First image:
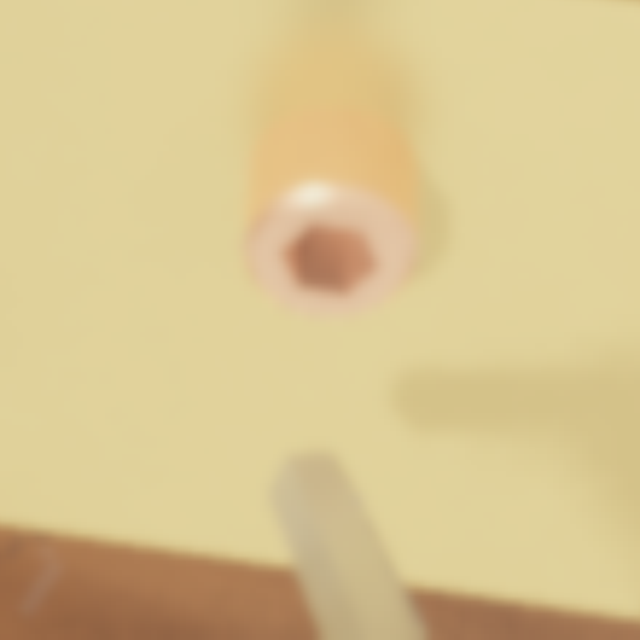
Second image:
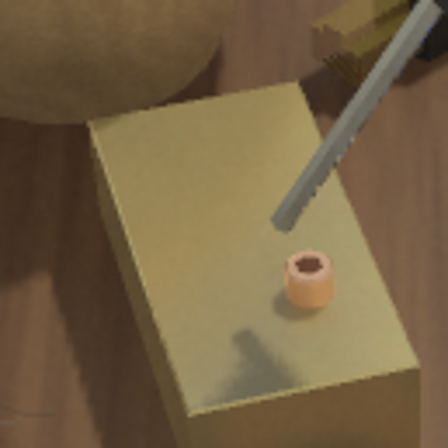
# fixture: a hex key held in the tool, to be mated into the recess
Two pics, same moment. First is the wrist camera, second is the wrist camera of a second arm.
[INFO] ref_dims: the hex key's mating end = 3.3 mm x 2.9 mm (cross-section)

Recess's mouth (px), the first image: (329, 259)
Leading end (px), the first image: (310, 489)
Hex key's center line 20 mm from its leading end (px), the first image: (370, 624)
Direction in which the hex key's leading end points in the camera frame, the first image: [-0.14, 0.04, 0.99]
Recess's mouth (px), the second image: (309, 265)
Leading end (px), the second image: (279, 225)
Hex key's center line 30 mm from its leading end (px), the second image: (396, 56)
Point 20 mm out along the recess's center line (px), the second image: (303, 152)
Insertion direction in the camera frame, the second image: [-0.01, 0.62, 0.78]
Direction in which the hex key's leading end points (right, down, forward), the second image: [-0.54, 0.63, 0.56]
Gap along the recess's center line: 8.4 mm
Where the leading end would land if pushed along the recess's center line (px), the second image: (282, 271)
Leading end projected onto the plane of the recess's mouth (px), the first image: (316, 332)

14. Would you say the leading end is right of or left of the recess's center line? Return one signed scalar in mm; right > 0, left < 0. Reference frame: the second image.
-3.7

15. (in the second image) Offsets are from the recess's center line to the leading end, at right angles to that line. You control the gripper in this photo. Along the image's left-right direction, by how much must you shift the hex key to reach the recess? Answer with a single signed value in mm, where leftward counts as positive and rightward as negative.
-3.7 mm

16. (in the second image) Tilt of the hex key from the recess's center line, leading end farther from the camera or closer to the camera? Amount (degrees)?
Closer, 7°

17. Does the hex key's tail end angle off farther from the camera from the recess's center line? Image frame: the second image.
Yes

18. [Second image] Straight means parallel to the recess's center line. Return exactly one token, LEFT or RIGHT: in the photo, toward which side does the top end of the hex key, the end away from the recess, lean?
RIGHT

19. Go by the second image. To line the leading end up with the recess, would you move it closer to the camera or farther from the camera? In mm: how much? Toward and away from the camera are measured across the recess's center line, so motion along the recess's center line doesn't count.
Farther, 1.1 mm

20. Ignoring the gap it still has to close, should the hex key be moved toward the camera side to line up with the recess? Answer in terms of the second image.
No

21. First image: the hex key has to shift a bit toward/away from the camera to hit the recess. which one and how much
toward, 3.8 mm

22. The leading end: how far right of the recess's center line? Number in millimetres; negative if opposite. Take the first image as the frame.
-0.4
